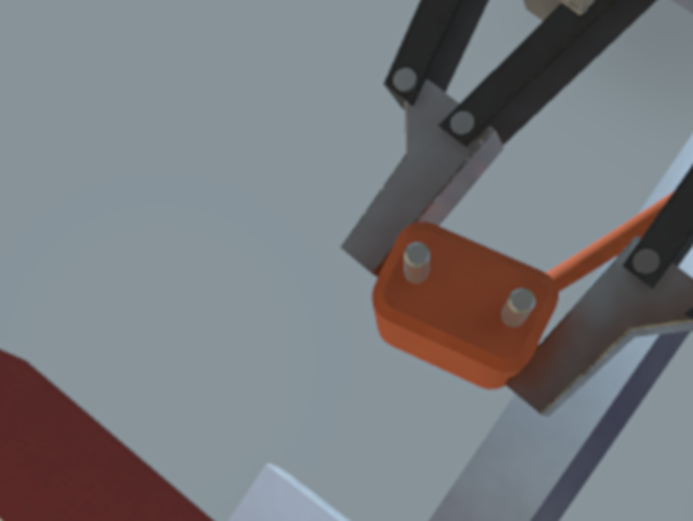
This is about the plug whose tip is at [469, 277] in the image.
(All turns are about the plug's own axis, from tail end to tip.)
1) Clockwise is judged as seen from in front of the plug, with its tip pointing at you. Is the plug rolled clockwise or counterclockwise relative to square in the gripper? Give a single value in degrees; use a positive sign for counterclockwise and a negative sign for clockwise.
16
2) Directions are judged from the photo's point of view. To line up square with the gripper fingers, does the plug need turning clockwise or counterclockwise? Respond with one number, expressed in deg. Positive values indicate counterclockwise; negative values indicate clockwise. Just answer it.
-16
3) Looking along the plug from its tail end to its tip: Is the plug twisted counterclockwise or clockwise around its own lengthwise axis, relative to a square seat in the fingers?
clockwise
